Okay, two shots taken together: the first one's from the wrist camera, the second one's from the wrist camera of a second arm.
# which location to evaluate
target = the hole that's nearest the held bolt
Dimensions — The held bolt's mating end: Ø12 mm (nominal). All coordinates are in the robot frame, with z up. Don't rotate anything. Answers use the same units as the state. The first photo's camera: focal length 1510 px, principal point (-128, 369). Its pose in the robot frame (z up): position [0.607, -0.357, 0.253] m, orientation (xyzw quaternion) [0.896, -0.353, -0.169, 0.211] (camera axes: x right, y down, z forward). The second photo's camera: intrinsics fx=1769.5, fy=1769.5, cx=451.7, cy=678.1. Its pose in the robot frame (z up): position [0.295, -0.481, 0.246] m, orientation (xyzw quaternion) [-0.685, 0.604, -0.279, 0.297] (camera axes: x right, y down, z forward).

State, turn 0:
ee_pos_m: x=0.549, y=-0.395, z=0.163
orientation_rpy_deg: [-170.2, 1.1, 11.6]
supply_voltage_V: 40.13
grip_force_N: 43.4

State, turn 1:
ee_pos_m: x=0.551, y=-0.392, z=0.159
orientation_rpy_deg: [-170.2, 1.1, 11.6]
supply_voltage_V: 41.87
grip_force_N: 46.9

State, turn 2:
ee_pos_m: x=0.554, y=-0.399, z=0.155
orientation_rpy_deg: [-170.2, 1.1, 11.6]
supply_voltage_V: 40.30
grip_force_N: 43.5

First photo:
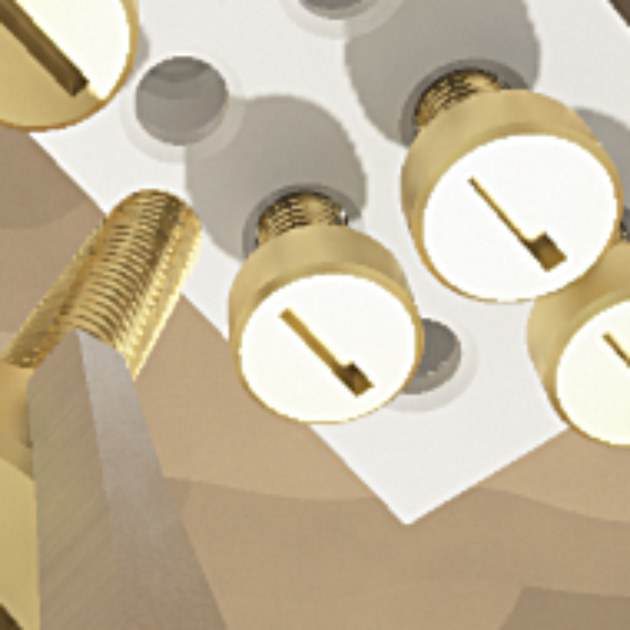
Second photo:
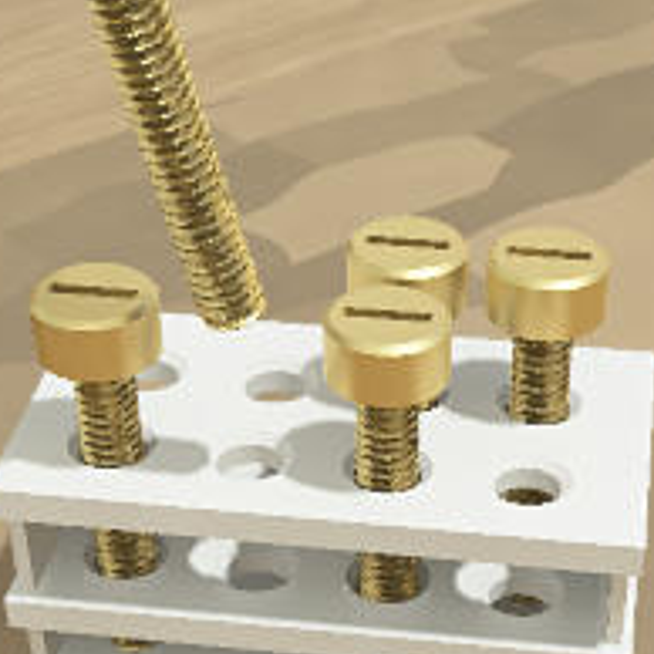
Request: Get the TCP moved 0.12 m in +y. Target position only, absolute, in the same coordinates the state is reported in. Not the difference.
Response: x=0.554, y=-0.279, z=0.155
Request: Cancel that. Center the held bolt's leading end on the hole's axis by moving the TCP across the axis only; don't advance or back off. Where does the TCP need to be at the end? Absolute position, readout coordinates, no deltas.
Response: x=0.559, y=-0.399, z=0.155
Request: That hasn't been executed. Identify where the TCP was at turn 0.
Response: x=0.549, y=-0.395, z=0.163
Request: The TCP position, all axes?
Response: x=0.554, y=-0.399, z=0.155
